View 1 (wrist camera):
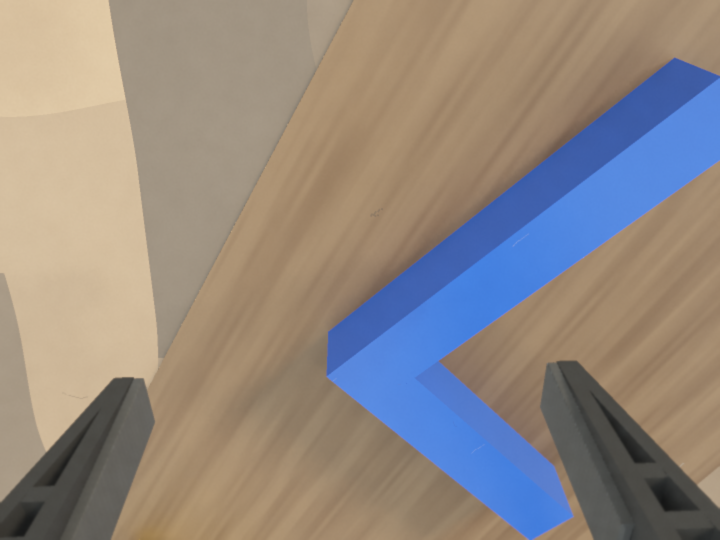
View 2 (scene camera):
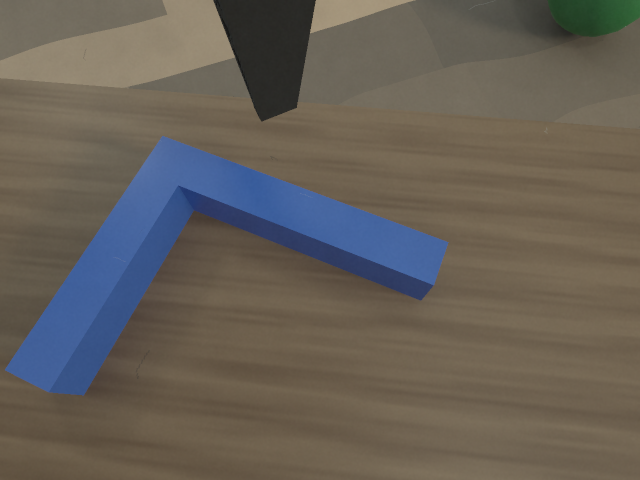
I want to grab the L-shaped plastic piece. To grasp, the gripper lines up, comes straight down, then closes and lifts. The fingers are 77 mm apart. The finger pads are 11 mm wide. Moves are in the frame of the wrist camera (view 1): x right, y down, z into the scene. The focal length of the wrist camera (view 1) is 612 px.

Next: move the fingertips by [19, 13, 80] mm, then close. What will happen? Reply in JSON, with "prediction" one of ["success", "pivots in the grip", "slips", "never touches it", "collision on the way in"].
{"prediction": "success"}

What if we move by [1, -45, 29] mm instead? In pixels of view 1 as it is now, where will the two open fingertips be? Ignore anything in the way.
[197, 189] and [512, 177]

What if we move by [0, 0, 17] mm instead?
[176, 383] and [520, 370]

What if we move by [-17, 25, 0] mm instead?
[64, 528] and [457, 512]
